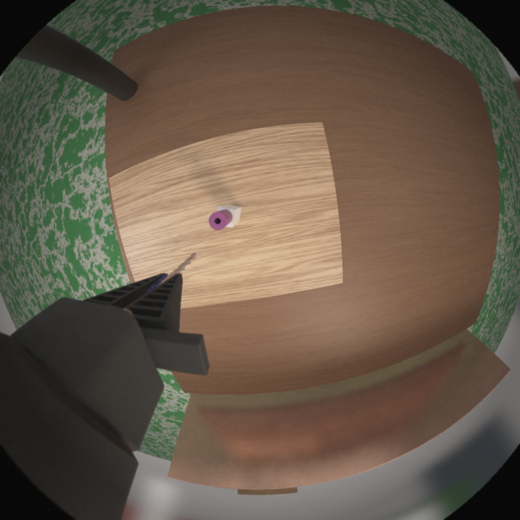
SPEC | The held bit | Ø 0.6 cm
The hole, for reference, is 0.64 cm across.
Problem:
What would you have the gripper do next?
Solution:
Shift the held bit 21.0 mm to the right and 30.7 mm toward the top of the picture. Then push it straight in.
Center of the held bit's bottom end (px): (194, 255)
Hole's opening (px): (217, 221)
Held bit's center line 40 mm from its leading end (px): (179, 270)
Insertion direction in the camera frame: [0.00, -0.30, 0.95]
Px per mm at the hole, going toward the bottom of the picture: 1.0
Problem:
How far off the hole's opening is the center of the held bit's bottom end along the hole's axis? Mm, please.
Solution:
Can't tell exactly from nearly end-on: probably 5 to 26 mm. A side view would help.
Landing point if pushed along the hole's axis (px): (199, 251)
